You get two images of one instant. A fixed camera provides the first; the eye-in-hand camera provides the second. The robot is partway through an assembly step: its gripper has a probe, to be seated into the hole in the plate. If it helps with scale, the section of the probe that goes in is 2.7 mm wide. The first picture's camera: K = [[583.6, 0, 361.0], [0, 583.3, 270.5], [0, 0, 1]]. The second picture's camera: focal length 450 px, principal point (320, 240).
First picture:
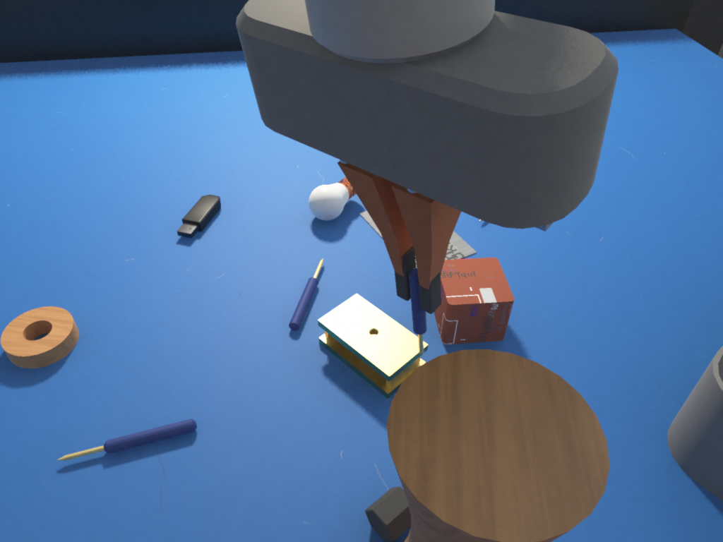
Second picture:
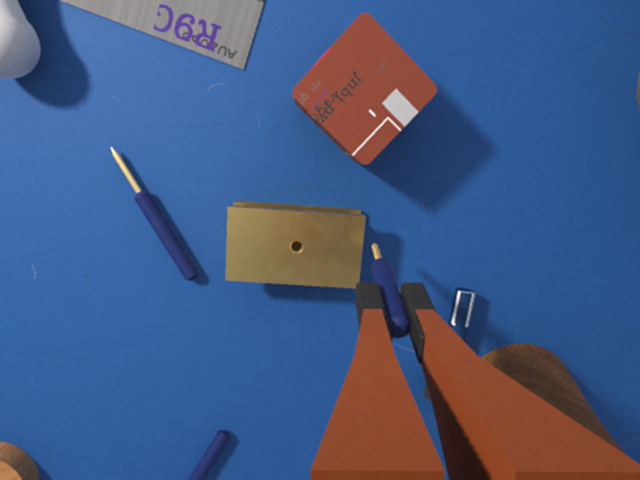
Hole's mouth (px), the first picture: (373, 331)
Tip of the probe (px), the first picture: (421, 356)
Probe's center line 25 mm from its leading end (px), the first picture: (420, 329)
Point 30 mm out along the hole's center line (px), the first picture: (375, 296)
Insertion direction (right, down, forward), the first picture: [-0.01, 0.74, 0.67]
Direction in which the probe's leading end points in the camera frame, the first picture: [0.11, 0.68, 0.72]
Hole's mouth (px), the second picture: (296, 246)
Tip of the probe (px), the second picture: (374, 243)
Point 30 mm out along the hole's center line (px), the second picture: (295, 264)
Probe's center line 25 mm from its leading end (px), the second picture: (380, 266)
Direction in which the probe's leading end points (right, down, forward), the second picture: [0.01, -0.35, 0.94]
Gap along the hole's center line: 3 mm
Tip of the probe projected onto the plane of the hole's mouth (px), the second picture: (373, 241)
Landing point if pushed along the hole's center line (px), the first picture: (421, 359)
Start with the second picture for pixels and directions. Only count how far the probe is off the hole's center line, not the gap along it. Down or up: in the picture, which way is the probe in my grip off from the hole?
up
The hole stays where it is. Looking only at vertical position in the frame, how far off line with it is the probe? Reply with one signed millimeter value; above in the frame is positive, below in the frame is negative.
+2 mm
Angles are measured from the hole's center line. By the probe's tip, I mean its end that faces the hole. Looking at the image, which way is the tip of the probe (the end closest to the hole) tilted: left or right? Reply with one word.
right
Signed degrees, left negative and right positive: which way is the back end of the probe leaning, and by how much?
-2.4°
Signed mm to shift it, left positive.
34 mm
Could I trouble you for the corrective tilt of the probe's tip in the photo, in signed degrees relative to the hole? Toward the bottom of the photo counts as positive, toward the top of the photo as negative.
+8.0°
